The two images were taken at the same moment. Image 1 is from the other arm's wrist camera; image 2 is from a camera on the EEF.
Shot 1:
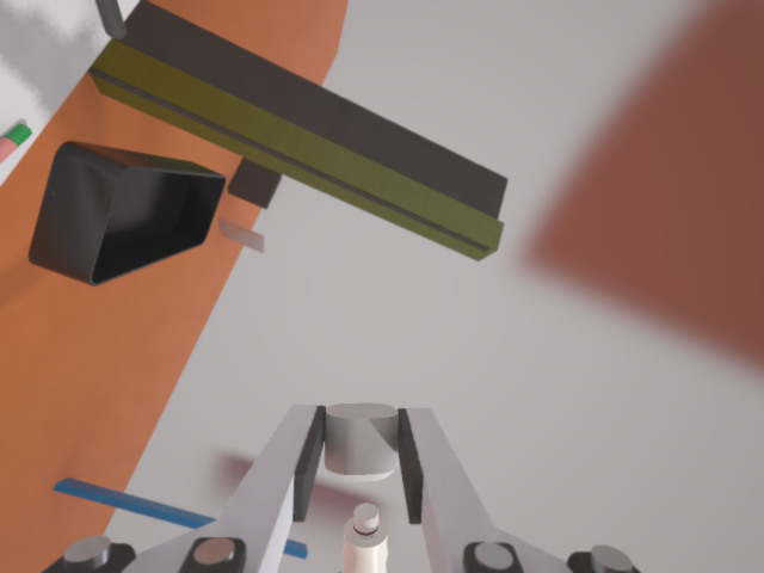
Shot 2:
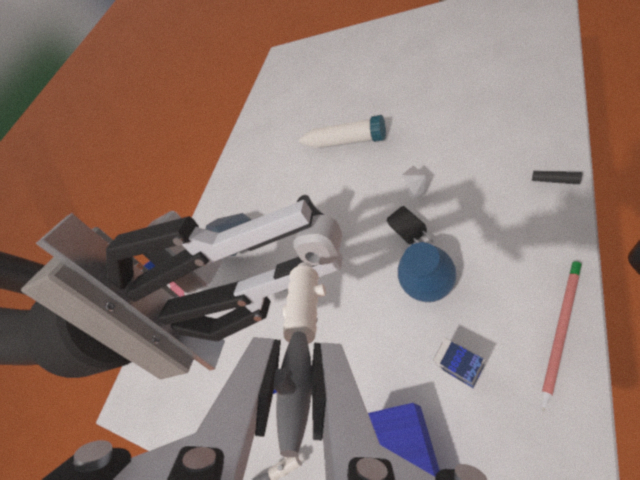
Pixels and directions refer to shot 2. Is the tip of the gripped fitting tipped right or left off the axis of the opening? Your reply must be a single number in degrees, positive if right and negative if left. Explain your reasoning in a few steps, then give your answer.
Tip at [305, 267]
50 mm back along its center line: [295, 375]
If it were straight, that would be at [263, 380]
The difference has a component of 27.8 px right
At about 3.15 px/mm, that's 27.8 / 3.15 = 8.8 mm
Its back end leans asin(8.8 / 50) = 10° that way, so its tip points left
Answer: -10
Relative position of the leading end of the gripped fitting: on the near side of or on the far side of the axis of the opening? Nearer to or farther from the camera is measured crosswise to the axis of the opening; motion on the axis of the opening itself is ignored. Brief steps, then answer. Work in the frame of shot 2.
Shot 2: tip at [305, 267], opening at [312, 257]
Shot 1: tip at [366, 511], opening at [353, 473]
Let g be the gap along the axis, d the offset away from shot 2's camera, and s the offset to the right in shot 2
s ≈ -1.4 mm
In shot 2 it looks 5.2 mm out along the axis: 0.75 g + 0.66 d = 5.2
In shot 1 it looks 3.6 mm across the axis (right is positive): -0.72 d - 0.69 s = 3.6
Solving: g = 10.2 mm, d = -3.7 mm
Answer: Near side
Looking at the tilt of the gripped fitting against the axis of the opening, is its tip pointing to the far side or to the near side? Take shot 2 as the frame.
Far side
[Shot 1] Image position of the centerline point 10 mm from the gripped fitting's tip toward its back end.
[365, 544]
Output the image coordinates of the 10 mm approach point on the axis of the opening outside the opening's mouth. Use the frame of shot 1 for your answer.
[352, 513]
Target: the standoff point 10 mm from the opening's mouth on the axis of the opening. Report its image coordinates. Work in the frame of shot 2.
[306, 273]
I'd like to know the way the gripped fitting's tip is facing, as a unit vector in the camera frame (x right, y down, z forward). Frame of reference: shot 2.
[0.02, -0.60, 0.80]
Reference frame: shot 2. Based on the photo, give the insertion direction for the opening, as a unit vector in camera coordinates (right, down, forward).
[0.24, -0.67, 0.70]
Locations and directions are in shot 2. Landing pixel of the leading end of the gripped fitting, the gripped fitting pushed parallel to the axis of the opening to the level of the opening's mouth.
[311, 251]
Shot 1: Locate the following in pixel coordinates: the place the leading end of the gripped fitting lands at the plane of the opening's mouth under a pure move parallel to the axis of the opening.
[367, 471]
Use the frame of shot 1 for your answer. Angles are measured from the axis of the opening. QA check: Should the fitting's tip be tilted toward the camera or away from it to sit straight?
The tip should be tilted 14° away from the camera.
